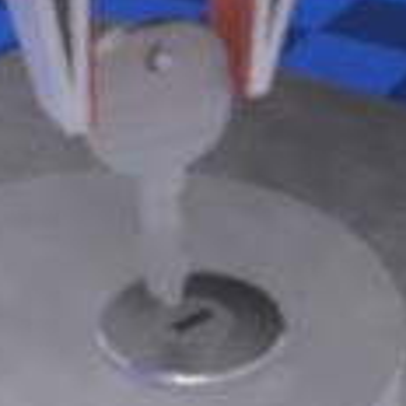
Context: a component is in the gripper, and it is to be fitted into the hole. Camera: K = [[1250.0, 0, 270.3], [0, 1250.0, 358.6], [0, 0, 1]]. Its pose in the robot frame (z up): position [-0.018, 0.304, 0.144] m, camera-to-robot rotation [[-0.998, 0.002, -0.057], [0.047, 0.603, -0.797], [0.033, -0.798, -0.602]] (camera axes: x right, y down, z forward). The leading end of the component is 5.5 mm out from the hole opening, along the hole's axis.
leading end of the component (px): [171, 301]
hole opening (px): [192, 321]
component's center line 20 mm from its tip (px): [163, 184]
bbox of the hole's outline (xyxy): [168, 308, 216, 334]
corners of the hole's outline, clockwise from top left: [168, 326], [205, 308], [216, 315], [179, 334]
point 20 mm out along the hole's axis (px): [191, 208]
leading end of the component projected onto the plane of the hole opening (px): [172, 330]
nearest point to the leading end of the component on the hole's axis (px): [192, 291]

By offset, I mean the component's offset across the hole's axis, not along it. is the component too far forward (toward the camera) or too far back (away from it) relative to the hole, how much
too far forward, 2.6 mm

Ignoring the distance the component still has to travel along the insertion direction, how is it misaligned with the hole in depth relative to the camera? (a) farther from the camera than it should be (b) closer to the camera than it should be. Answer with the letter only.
b

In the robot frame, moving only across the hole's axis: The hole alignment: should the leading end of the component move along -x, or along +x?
-x

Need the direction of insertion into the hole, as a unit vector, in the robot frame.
[0.00, 0.00, -1.00]

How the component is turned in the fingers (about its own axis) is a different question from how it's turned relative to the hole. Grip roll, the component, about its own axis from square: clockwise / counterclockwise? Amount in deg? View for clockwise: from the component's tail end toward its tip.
Hard to tell from this view: somewhere between 15.0° clockwise and 17.0° counterclockwise. A closer look or another angle would help.

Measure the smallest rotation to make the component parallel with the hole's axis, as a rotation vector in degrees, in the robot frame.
[0, -3, 0]

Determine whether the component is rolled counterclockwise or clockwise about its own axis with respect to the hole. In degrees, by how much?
Can't tell exactly from this view: probably between 27.0° clockwise and 5.0° counterclockwise. A closer look or another angle would help.

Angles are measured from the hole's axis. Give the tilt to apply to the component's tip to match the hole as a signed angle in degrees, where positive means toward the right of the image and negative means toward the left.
-2.6°

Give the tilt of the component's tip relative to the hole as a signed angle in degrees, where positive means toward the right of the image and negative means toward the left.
+2.6°

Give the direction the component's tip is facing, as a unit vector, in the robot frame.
[-0.05, -0.01, -1.00]
